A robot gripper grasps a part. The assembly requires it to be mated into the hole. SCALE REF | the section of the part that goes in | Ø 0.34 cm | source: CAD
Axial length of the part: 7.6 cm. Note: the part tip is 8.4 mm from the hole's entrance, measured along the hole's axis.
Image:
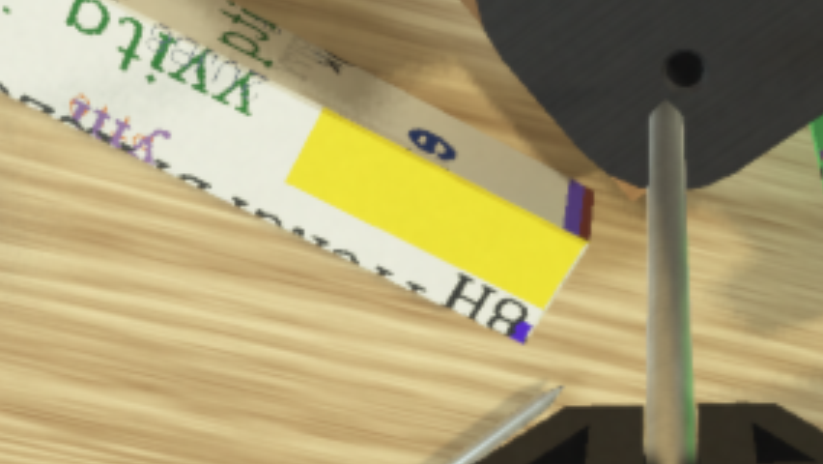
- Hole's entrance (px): (685, 71)
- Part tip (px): (665, 101)
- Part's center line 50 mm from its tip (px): (669, 380)
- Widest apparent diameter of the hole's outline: 37 px
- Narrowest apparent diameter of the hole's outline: 35 px
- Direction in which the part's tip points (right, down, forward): [-0.02, -0.47, 0.88]
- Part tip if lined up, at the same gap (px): (686, 102)
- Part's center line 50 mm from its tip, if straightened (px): (667, 376)
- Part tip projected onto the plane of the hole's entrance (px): (665, 71)

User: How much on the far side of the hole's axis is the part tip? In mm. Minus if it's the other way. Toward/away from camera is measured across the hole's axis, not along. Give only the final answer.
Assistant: -0.1

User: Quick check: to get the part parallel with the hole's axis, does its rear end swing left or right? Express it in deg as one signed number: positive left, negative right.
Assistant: 0

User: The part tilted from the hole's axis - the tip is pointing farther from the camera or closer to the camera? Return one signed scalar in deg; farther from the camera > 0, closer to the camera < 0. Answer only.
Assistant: 0
